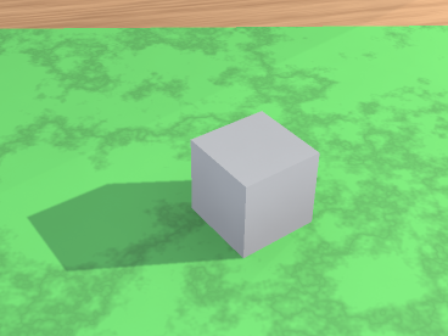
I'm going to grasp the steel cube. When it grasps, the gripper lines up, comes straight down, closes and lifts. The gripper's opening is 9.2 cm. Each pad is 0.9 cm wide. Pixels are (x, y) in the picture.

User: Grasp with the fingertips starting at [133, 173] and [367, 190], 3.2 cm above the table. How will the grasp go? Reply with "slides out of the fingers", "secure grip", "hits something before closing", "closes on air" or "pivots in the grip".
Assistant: slides out of the fingers
